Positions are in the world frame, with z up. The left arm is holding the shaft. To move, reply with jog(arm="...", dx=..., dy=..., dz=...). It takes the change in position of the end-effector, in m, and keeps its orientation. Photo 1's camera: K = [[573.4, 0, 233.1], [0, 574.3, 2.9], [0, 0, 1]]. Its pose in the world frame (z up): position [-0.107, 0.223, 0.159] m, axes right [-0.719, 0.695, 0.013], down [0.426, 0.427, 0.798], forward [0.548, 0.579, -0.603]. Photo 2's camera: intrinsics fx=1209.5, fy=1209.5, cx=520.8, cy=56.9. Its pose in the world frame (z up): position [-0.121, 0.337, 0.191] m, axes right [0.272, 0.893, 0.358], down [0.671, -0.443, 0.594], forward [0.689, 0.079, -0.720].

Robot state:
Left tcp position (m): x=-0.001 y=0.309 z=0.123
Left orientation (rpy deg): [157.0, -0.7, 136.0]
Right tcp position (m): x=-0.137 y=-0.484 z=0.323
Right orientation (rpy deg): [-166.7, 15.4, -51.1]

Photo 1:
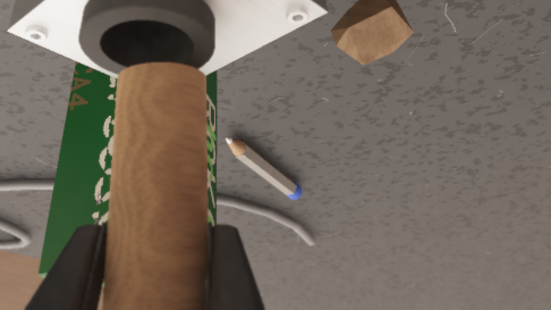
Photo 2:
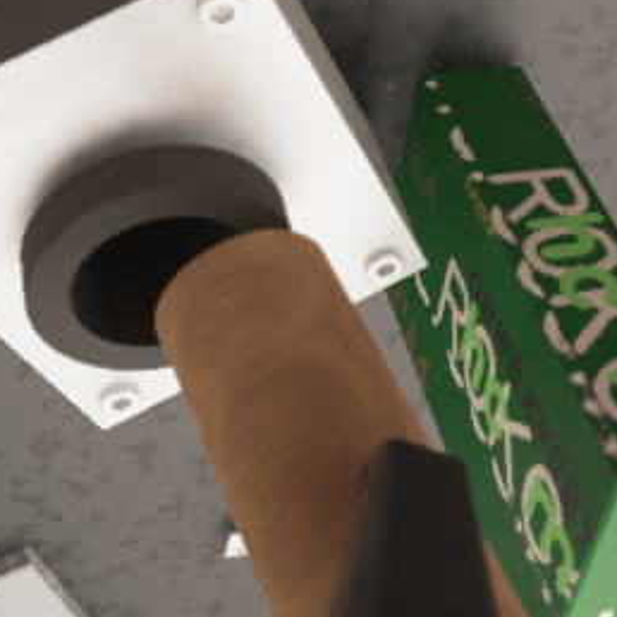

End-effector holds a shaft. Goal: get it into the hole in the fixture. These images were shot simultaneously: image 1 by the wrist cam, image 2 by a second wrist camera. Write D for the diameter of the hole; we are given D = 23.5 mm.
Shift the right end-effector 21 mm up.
jog(arm="right", dx=0.000, dy=0.000, dz=0.021)
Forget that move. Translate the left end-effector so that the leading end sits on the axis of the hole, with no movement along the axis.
jog(arm="left", dx=-0.004, dy=-0.008, dz=0.000)
